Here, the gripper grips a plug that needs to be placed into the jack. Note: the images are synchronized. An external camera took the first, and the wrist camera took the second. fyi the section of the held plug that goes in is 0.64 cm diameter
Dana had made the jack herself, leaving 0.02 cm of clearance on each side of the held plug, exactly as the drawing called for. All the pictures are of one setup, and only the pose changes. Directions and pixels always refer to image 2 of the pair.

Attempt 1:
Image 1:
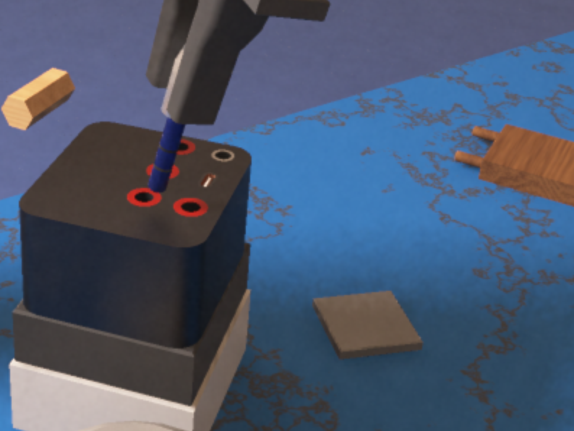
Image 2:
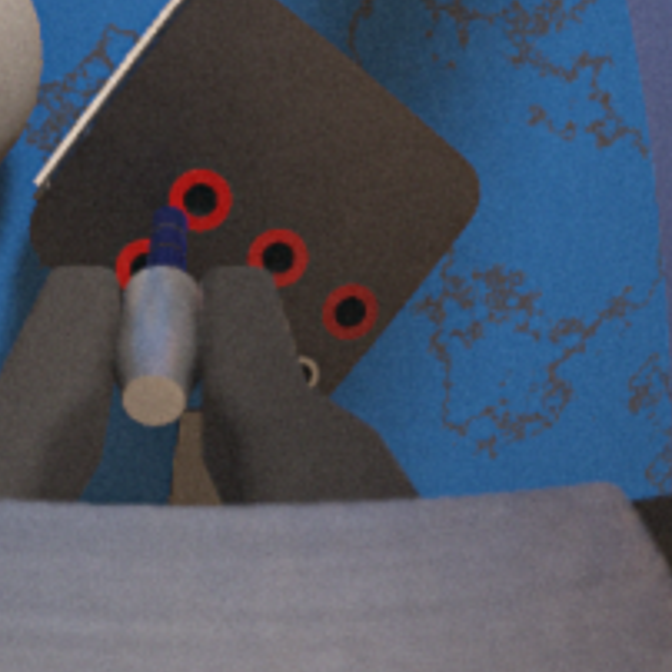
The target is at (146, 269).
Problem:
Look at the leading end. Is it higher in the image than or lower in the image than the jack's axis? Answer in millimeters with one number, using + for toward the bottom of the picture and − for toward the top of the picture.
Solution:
-11
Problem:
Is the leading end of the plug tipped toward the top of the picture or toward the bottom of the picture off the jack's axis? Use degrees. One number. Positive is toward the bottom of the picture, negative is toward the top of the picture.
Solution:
-11
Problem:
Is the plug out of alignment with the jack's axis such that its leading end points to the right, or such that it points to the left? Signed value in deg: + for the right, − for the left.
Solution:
+5

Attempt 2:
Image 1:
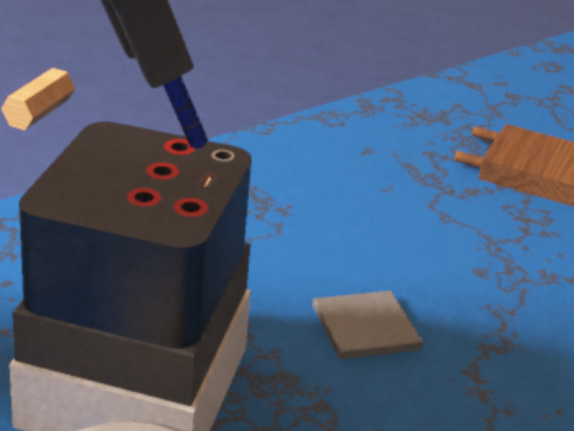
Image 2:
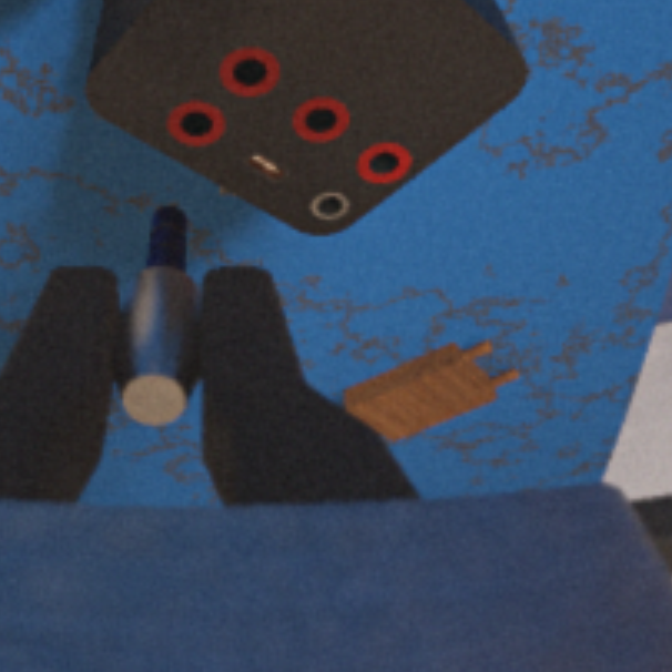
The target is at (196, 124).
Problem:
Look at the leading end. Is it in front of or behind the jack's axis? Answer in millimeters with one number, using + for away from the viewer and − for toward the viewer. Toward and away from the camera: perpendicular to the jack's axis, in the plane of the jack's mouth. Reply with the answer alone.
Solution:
0
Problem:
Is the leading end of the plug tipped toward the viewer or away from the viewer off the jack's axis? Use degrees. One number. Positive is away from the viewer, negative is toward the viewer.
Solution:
+23

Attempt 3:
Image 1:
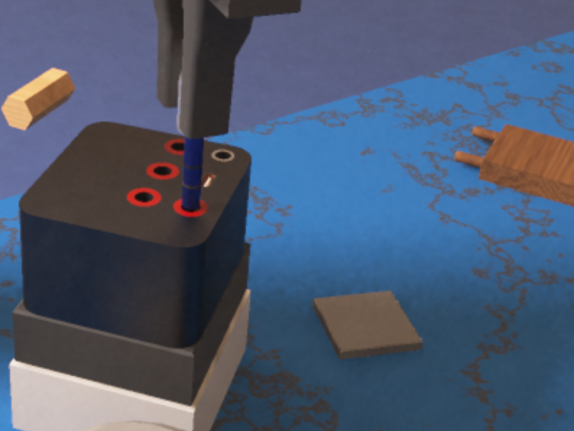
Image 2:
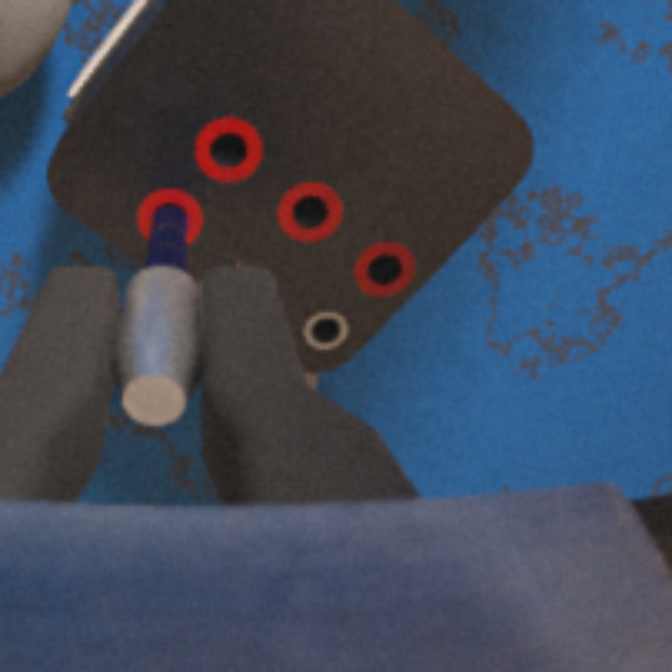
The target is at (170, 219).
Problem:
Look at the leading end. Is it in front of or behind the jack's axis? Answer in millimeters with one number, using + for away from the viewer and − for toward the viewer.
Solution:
0
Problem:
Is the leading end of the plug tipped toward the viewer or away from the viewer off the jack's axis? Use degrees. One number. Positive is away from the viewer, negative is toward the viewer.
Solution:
0
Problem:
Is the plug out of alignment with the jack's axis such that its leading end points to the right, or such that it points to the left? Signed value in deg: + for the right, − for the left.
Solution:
0
